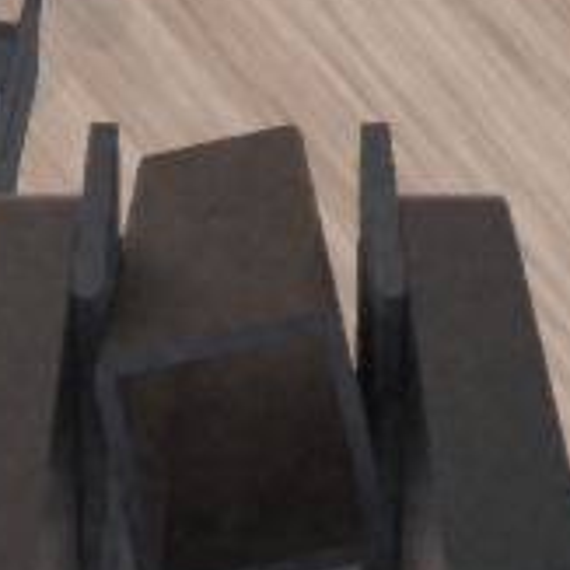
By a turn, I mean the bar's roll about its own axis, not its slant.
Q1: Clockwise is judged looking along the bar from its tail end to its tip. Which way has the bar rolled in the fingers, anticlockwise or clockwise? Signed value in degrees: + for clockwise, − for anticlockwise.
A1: -12
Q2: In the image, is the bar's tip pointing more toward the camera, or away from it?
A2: Away
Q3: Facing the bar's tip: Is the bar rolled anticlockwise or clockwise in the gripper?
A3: Clockwise
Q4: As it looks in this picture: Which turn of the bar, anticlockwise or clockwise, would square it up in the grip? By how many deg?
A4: Clockwise, 12 deg
